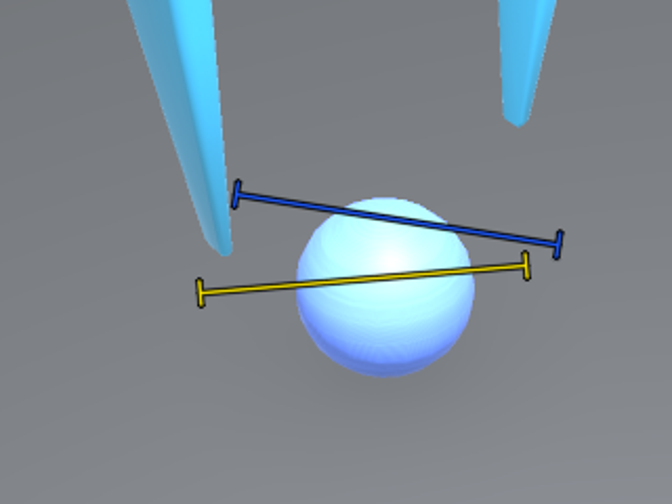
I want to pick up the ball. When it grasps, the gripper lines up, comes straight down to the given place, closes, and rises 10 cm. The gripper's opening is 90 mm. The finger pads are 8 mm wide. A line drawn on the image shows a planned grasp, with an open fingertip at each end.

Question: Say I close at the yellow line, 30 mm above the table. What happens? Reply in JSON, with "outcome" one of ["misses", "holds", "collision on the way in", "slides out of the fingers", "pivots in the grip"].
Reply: {"outcome": "holds"}
